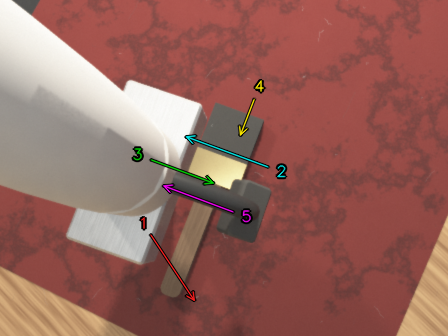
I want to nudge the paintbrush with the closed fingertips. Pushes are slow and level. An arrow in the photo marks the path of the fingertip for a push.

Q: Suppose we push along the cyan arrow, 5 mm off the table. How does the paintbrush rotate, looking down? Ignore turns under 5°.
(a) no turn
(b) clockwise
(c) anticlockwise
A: c
